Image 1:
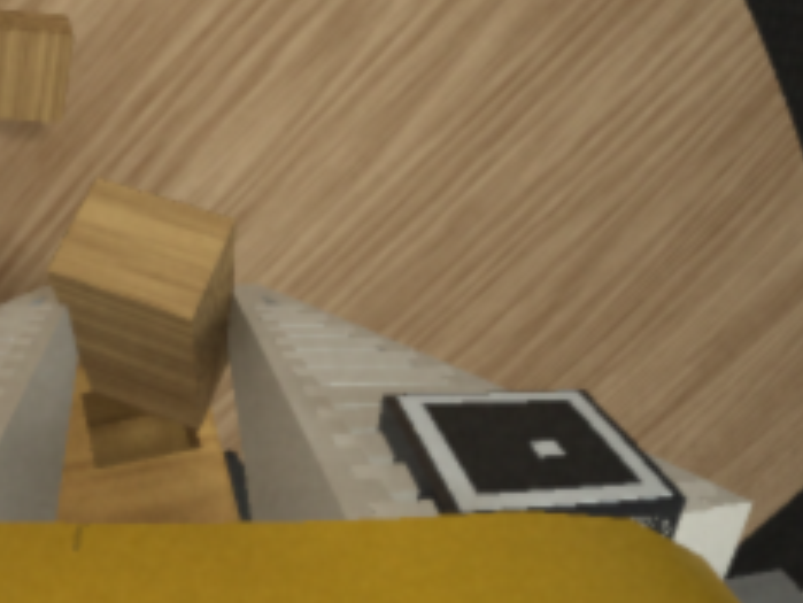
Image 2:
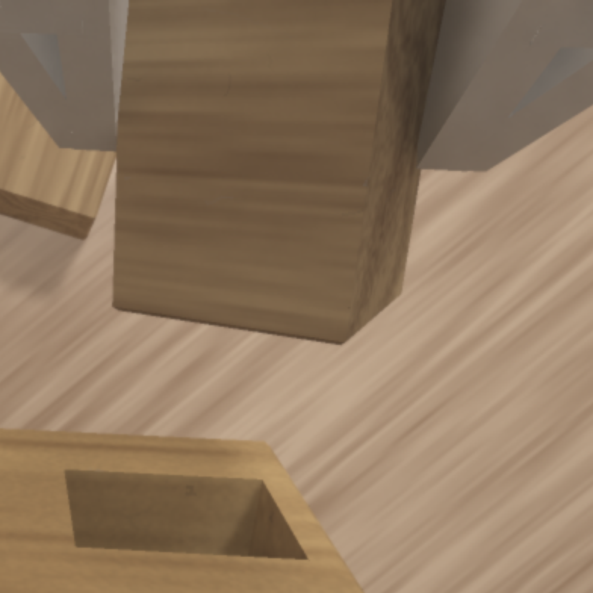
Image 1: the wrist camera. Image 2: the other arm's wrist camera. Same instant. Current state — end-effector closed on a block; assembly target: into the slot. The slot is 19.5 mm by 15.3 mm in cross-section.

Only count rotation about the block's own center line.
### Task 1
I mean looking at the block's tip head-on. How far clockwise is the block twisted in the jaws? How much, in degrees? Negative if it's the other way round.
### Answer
-23.0
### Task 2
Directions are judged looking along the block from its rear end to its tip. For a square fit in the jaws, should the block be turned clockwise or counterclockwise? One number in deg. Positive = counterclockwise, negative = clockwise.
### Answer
23.0
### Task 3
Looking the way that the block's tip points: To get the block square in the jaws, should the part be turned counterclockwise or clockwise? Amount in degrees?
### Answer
23.0° counterclockwise
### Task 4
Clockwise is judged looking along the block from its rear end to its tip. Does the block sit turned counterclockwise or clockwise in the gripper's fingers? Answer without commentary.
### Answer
clockwise
